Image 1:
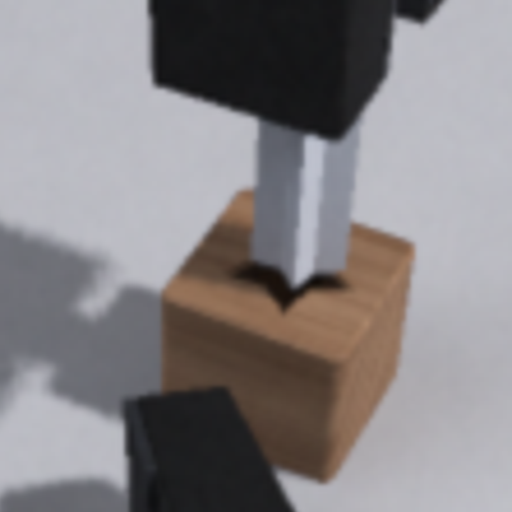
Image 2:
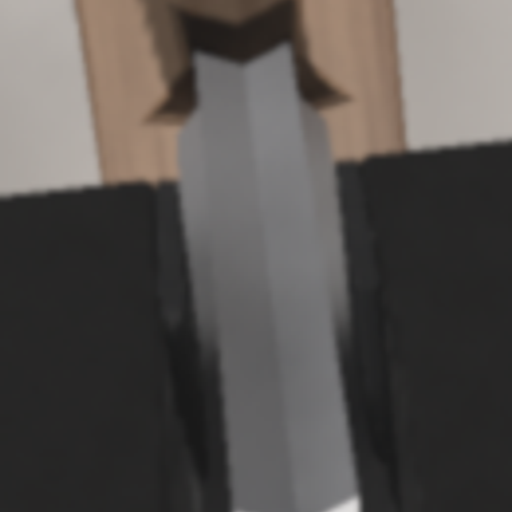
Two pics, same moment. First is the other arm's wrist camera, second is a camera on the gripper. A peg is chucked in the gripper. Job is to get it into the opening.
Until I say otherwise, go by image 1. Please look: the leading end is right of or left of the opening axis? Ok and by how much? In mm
0.9 mm right
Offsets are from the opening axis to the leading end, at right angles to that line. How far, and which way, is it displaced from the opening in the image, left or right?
0.9 mm right
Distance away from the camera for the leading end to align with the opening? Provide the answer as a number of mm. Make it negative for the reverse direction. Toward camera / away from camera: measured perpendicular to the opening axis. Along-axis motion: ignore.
0.3
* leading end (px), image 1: (299, 255)
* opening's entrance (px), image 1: (290, 267)
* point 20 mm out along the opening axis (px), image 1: (302, 104)
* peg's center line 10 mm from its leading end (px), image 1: (306, 176)
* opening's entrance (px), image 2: (245, 79)
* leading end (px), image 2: (248, 105)
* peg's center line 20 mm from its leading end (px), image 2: (266, 257)
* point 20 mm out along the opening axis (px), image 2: (262, 227)
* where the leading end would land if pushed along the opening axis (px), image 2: (247, 92)
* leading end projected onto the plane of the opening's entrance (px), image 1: (298, 270)
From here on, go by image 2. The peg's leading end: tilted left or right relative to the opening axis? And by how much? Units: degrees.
0°
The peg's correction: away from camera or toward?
Toward the camera.
